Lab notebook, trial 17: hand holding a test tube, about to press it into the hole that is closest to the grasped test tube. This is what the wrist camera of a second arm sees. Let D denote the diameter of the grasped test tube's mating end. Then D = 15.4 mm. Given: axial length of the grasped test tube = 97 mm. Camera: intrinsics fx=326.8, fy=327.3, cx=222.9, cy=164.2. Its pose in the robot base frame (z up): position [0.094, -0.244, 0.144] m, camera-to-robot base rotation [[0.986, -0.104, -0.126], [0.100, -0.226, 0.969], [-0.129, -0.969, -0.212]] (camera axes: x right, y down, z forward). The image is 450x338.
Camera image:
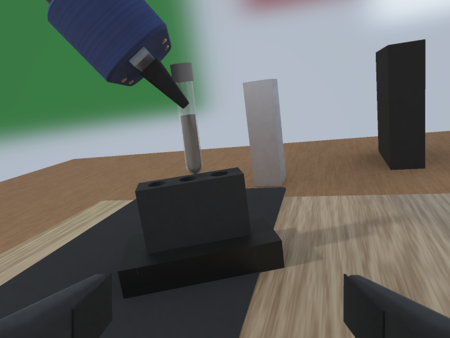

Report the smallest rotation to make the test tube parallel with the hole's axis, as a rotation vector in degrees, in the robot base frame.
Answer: [-1, -1, 0]
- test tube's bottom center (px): (195, 173)
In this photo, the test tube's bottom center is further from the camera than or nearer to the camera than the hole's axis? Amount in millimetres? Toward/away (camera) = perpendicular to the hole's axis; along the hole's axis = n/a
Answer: Hard to tell from this view: somewhere between 1 mm further and 17 mm further. A closer look or another angle would help.
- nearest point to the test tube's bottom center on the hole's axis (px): (187, 175)
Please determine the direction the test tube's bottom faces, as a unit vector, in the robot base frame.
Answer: [-0.02, 0.01, -1.00]
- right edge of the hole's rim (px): (197, 177)
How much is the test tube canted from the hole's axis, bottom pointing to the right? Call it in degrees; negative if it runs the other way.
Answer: -1
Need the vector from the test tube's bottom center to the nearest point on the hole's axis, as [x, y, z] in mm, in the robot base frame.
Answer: [-6.0, -5.4, 0.0]
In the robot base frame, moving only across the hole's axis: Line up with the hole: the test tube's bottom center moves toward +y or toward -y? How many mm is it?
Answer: Hard to tell from this view: probably between 9 mm -y and 3 mm +y. A closer look or another angle would help.
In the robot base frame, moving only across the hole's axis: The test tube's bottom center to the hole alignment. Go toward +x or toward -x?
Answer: -x
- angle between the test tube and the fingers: 36°
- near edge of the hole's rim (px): (188, 181)
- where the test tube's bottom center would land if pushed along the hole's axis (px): (195, 176)
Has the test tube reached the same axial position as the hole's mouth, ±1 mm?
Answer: no
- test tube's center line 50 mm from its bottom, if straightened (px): (187, 119)
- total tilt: 1°
